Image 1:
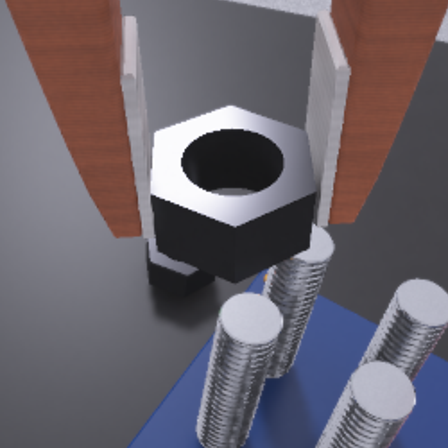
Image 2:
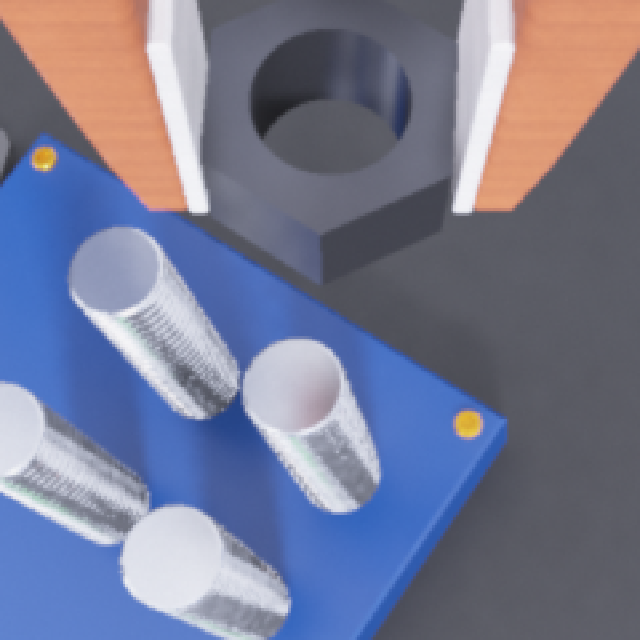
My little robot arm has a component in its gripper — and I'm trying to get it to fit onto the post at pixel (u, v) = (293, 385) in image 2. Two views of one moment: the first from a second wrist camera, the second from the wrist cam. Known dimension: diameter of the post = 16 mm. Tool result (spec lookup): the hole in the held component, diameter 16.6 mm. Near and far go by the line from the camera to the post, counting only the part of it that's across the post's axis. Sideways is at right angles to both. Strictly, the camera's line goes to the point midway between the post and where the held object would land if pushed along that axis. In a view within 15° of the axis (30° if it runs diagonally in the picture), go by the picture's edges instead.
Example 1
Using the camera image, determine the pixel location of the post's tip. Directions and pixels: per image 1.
[251, 316]

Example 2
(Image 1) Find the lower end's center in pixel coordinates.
[232, 220]

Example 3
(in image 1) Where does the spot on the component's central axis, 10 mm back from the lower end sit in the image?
[232, 177]

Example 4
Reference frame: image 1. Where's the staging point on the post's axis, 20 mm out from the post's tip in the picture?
[265, 262]

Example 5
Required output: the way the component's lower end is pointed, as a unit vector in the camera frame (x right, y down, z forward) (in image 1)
[-0.04, 0.67, 0.74]

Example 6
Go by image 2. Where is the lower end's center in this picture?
[330, 165]

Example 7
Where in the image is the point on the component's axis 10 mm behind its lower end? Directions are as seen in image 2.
[330, 119]

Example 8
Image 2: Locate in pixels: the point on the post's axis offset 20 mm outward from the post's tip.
[268, 340]

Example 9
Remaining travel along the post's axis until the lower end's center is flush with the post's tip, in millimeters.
44.5 mm

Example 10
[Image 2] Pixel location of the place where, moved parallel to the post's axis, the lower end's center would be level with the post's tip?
[370, 309]

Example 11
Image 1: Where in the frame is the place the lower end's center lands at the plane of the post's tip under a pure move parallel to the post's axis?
[206, 358]

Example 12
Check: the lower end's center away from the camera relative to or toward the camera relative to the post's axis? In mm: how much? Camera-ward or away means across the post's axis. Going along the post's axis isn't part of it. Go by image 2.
6.8 mm away

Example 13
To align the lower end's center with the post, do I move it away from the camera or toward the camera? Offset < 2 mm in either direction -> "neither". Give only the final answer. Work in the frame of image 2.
Toward

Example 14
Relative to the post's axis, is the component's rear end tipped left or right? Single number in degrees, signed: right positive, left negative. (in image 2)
7

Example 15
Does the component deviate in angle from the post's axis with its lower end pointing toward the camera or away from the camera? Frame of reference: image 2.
Away

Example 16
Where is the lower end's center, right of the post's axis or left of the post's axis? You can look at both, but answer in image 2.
Right

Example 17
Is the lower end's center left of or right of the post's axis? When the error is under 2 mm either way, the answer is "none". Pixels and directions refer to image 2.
Right

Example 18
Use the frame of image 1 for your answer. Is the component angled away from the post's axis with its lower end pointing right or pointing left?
Right

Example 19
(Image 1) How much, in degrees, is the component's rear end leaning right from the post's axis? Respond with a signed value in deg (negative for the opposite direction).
-8
